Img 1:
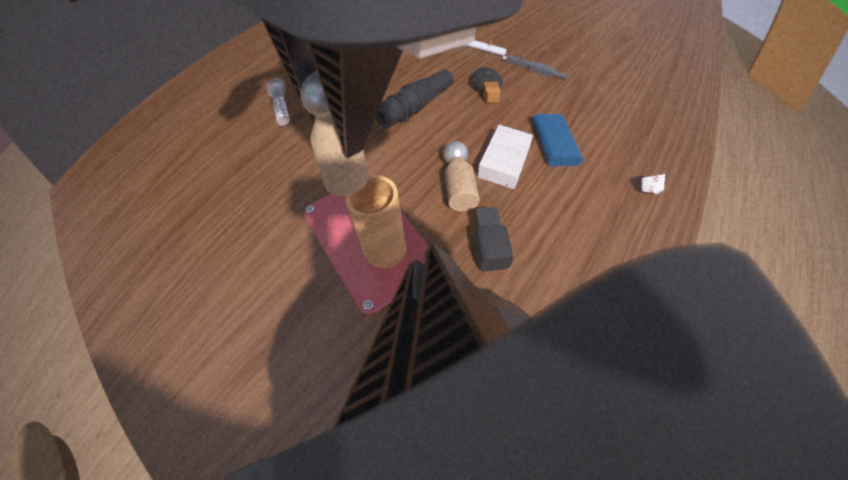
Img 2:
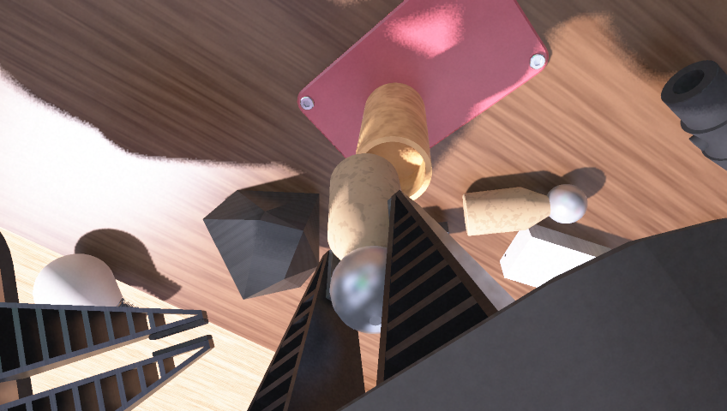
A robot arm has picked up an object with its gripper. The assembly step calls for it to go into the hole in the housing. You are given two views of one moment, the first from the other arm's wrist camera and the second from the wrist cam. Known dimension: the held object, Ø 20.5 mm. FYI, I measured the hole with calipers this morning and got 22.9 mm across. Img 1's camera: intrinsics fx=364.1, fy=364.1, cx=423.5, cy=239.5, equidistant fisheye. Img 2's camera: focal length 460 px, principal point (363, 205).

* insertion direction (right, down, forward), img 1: [0.04, 0.52, 0.85]

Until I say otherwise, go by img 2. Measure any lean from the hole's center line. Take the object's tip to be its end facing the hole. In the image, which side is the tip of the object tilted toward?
Left

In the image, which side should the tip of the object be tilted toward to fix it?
Right
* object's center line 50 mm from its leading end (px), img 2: (374, 302)
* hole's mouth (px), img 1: (371, 195)
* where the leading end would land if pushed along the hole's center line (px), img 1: (354, 207)
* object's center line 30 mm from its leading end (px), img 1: (332, 126)
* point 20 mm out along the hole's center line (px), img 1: (364, 168)
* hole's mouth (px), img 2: (392, 172)
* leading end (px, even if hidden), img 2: (364, 183)
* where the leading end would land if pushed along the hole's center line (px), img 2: (368, 153)
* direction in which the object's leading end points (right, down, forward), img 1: [0.04, 0.61, 0.79]

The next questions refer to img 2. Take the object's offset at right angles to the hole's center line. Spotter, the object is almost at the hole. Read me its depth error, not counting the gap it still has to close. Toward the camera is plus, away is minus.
+6.4 mm

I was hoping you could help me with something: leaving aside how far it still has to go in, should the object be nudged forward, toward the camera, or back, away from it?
back

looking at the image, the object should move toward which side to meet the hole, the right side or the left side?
the right side

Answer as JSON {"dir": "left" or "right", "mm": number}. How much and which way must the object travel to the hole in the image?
{"dir": "right", "mm": 8.4}
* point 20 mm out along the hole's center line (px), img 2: (391, 204)
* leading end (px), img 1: (346, 180)

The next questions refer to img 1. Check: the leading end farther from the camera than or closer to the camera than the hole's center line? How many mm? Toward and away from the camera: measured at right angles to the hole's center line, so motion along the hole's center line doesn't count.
closer, 4.5 mm

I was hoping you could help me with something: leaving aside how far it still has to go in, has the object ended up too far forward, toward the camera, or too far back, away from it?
forward
